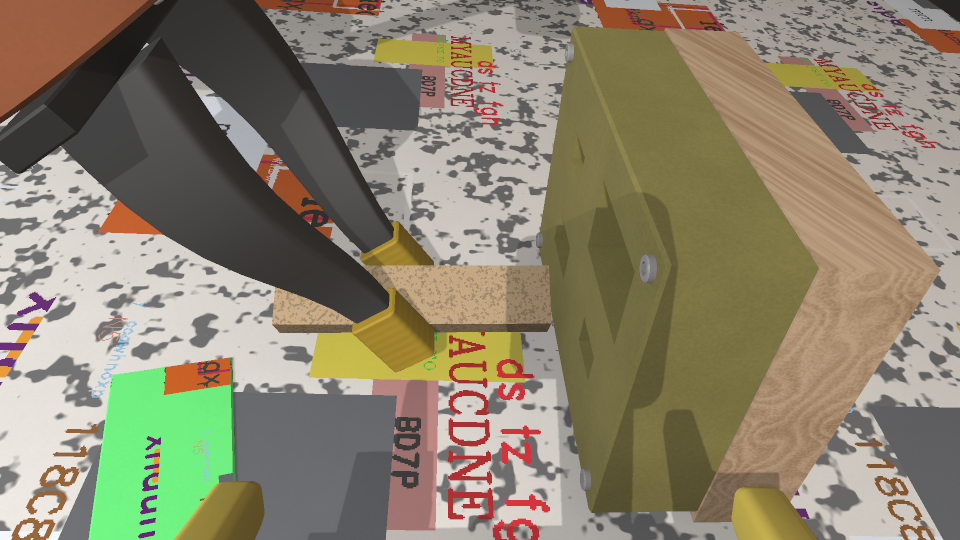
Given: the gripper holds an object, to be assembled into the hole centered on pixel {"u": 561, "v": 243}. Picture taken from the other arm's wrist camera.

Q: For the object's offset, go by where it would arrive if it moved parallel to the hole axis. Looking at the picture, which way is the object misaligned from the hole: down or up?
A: Down
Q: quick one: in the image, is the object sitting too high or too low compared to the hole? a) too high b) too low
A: b
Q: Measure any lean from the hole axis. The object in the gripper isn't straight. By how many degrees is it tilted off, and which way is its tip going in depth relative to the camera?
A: 2.7°, tip toward the camera
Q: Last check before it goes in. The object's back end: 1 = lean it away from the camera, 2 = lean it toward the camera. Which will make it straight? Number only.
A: 2
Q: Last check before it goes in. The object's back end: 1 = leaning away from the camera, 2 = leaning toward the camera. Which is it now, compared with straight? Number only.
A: 1
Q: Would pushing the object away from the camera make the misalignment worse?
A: No
